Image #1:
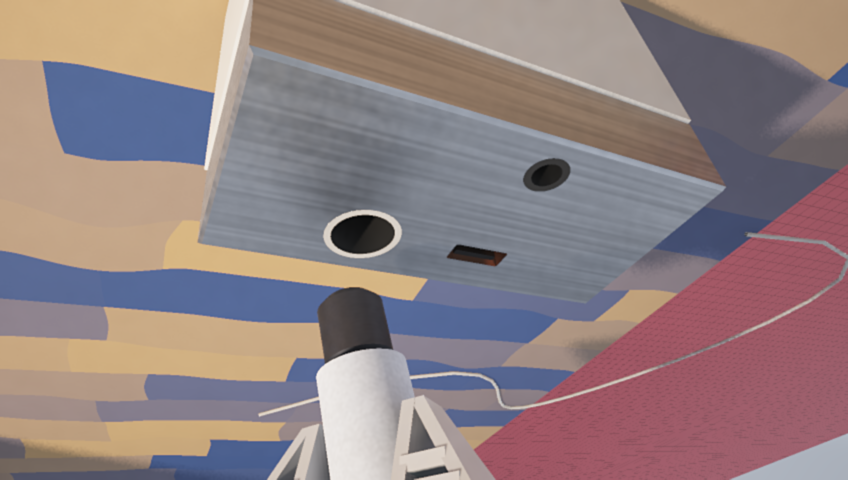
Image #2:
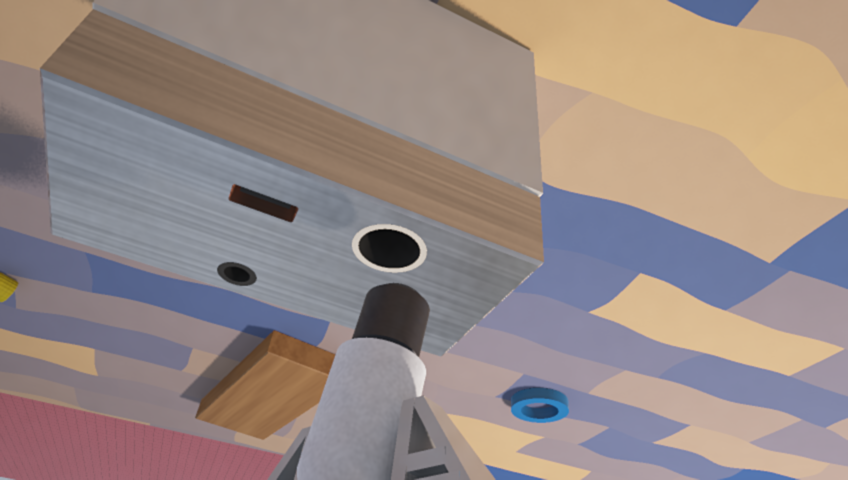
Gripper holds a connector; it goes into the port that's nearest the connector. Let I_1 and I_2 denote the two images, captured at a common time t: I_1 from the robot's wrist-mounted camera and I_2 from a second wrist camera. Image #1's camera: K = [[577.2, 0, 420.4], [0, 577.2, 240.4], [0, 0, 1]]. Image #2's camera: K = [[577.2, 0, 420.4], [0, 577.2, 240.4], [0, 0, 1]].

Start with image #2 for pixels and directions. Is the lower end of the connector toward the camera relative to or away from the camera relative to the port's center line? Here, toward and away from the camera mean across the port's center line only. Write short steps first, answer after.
Image #2: tip at (399, 297), port at (389, 249)
Image #1: tip at (348, 299), port at (362, 235)
Let g be the gap along the axis, d the offset away from image #2's camera, and s the offset to the right in image #2
s ≈ 3.3 mm
In image #2 it looks 8.3 mm out along the axis: 0.78 g + 0.63 d - 0.01 s = 8.3
In image #1 it looks 11.5 mm out along the axis: 0.79 g - 0.61 d - 0.06 s = 11.5
Solving: g = 12.8 mm, d = -2.6 mm
So: toward

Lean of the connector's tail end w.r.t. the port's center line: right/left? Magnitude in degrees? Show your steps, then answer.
Tip at (399, 297)
30 mm back along its center line: (354, 457)
If it were straight, that would be at (377, 462)
The difference has a component of 22.8 px left
At about 6.73 px/mm, that's 22.8 / 6.73 = 3.4 mm
Its tail end leans asin(3.4 / 30) = 7° that way, so its tip points right
So: left, 7 degrees
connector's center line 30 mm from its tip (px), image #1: (379, 465)
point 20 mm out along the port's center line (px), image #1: (370, 326)
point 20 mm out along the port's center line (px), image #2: (375, 336)
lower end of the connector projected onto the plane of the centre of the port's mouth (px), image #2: (407, 243)
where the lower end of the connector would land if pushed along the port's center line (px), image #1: (345, 243)

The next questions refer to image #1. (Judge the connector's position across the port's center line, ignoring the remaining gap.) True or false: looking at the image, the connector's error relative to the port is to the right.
False

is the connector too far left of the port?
yes
